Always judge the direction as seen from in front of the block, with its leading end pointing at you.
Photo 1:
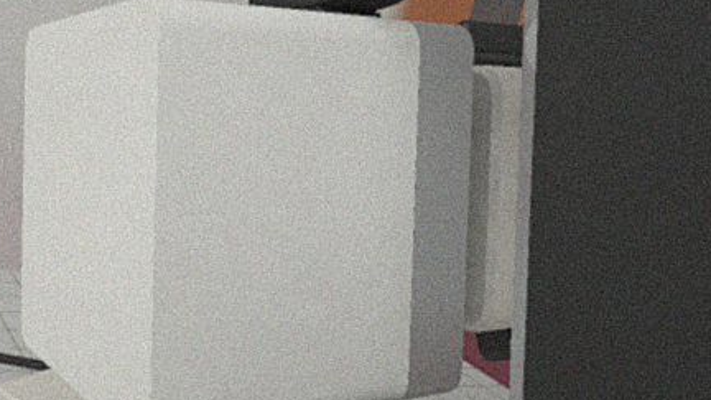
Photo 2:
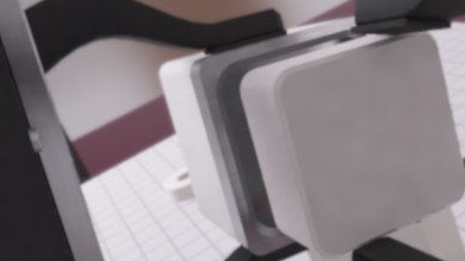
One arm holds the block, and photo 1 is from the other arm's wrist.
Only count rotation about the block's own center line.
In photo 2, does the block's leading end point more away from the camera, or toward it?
away

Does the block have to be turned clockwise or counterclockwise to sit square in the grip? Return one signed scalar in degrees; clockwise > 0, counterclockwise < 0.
-16

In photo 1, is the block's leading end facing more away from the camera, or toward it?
toward
